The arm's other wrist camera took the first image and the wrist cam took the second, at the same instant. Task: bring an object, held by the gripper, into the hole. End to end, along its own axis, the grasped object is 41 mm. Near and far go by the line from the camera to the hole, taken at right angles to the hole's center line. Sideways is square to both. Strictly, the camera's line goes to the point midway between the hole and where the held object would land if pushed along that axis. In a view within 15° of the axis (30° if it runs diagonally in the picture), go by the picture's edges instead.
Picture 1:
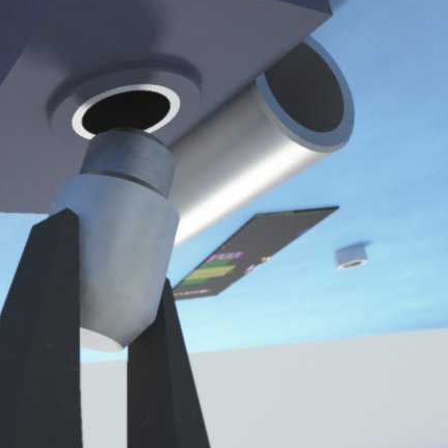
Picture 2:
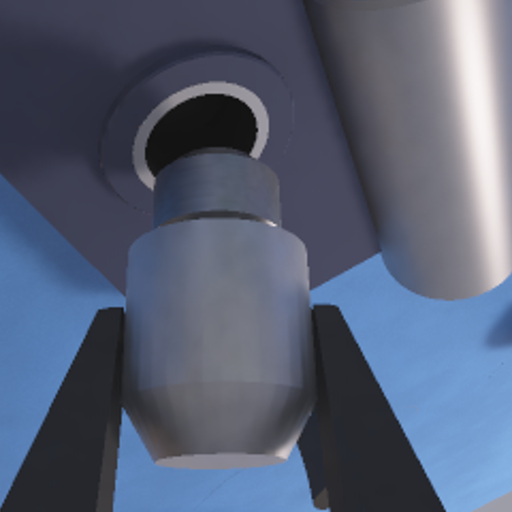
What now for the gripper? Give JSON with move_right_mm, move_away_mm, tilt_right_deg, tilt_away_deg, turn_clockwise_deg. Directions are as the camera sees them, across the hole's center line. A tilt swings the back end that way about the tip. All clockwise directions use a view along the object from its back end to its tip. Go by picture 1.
{"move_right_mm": -0.6, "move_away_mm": 0.9, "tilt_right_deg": 25, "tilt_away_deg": 8, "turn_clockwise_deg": 0}
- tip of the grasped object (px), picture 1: (135, 145)
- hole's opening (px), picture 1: (126, 114)
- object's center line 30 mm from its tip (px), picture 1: (95, 283)
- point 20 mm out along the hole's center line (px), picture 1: (145, 205)
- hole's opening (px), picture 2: (202, 144)
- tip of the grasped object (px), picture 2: (216, 170)
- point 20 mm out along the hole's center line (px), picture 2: (250, 232)
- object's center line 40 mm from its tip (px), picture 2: (220, 455)
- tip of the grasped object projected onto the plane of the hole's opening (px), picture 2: (199, 139)
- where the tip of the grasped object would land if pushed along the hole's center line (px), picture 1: (128, 112)
